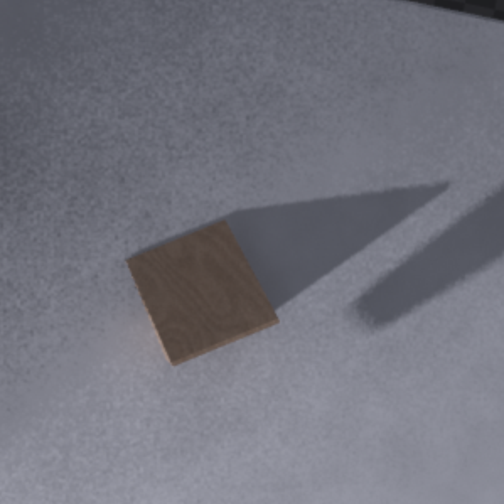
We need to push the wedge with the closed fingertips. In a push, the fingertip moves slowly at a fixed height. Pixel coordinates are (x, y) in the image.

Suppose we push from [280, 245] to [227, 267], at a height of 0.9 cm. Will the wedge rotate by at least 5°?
Yes
